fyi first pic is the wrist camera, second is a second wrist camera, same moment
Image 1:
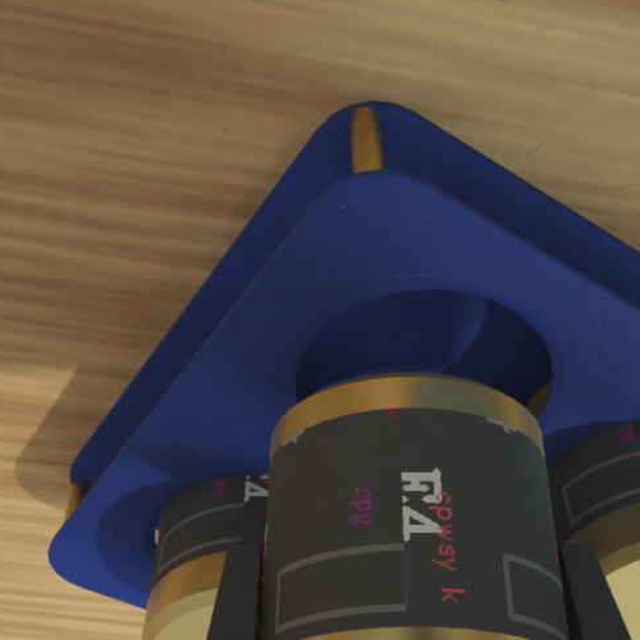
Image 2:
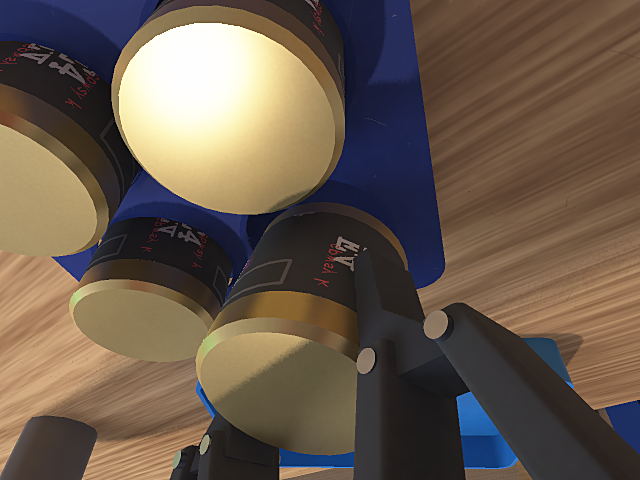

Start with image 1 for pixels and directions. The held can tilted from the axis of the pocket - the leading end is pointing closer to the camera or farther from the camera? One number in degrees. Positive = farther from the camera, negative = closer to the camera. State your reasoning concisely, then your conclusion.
Leading end at (404,435)
30 mm back along its center line: (411,611)
If it were straight, that would be at (418,588)
The difference has a component of 27.6 px farther from the camera
At about 3.73 px/mm, that's 27.6 / 3.73 = 7.4 mm
Its rear end leans asin(7.4 / 30) = 14° that way, so its leading end points closer to the camera
Answer: -14
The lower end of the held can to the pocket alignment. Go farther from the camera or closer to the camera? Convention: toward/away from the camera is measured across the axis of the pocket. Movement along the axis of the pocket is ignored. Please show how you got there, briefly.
Image 1: leading end at (404,435), pocket at (423,392)
Image 2: leading end at (332,263), pocket at (317,237)
Let g be the gap along the axis, d the offset away from image 1's camera, and s the offset to the right in image 1
s ≈ -4.2 mm
In image 1 it looks 7.0 mm out along the axis: 0.72 g + 0.7 d + 0.01 s = 7.0
In image 2 it looks 7.8 mm out along the axis: 0.71 g - 0.35 d + 0.61 s = 7.8
Solving: g = 13.0 mm, d = -3.3 mm
Answer: Farther
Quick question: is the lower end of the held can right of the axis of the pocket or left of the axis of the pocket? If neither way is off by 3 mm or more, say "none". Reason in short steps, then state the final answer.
Leading end at (404,435), pocket at (423,392)
Gap along the axis ≈ 13.0 mm
Pushed straight in, it lands at (399,382)
Its miss has a component of 22.9 px left
Scale that way ≈ 5.41 px/mm
Offset = 22.9 / 5.41 = 4.2 mm
Answer: Left
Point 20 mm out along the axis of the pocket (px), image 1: (433,477)
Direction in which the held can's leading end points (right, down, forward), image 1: [0.02, -0.81, 0.59]
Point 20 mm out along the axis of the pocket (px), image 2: (315,285)
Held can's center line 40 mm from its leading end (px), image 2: (301,368)
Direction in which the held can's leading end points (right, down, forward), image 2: [0.21, -0.56, 0.80]
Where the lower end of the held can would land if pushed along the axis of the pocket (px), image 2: (332,234)
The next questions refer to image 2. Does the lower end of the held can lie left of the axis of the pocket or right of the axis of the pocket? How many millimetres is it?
Right, 4.9 mm
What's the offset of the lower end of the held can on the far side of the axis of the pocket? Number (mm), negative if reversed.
-2.0
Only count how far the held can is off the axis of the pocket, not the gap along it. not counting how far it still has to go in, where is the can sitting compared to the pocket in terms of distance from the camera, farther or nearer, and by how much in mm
nearer, 2.0 mm
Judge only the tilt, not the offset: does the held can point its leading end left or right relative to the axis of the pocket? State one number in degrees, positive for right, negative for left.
10
